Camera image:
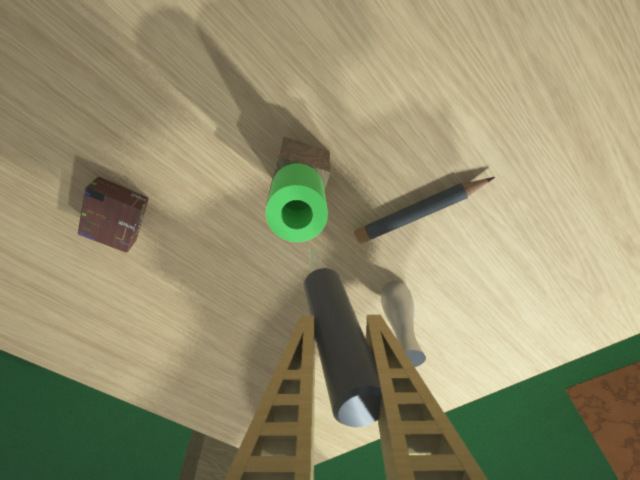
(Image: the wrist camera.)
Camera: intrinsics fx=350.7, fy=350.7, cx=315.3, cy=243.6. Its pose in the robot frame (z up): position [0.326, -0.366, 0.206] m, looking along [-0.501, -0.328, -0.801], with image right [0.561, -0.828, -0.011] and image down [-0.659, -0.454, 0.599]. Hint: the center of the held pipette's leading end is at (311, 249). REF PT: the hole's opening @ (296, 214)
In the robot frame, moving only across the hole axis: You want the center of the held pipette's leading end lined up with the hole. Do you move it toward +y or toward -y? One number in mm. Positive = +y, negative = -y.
4
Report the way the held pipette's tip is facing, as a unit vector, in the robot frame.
[-0.22, 0.06, -0.97]
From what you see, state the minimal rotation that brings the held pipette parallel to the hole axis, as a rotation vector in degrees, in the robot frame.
[-6, -4, 1]
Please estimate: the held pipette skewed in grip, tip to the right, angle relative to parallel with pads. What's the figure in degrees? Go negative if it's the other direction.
-10.0
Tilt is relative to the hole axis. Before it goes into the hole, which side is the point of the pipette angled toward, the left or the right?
It's angled toward the left.
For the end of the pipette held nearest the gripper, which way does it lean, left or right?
right
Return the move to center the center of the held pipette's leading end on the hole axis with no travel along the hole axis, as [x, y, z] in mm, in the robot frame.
[-3.8, 4.5, 0.4]
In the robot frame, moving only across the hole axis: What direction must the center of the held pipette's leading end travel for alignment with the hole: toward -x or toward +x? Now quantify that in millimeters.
-x, 4 mm
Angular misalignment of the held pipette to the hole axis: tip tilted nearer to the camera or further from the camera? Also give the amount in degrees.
further, 0.1 degrees
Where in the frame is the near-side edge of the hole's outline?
(296, 199)
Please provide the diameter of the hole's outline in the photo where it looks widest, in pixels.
32 px
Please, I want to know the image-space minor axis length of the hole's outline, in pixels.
29 px
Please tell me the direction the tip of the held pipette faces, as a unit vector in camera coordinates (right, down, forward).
[-0.16, -0.47, 0.87]
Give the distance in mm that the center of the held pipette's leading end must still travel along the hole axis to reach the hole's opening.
34 mm
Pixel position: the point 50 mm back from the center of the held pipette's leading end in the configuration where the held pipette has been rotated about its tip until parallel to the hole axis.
(315, 344)
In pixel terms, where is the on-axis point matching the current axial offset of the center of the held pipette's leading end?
(295, 251)
